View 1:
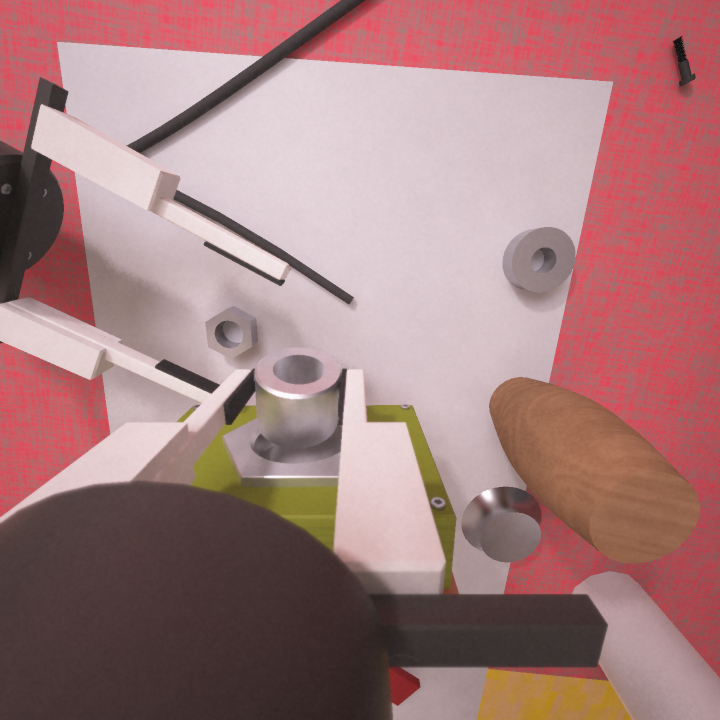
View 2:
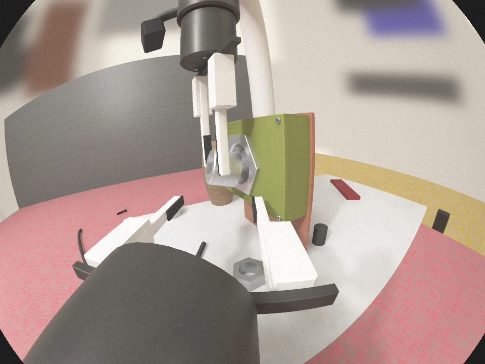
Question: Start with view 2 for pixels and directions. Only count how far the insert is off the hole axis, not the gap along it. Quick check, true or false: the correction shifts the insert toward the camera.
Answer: False
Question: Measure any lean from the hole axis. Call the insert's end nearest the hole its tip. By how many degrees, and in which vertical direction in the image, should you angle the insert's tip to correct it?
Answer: 18° up
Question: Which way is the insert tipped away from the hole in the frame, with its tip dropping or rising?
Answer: dropping
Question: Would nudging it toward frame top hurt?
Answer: No
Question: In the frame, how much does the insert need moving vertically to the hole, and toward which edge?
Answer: 6 mm, toward the top edge
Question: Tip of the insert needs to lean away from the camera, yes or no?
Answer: Yes
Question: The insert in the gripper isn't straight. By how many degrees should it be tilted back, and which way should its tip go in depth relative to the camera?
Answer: 2°, tip away from the camera
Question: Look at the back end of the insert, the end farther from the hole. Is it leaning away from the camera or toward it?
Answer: Away
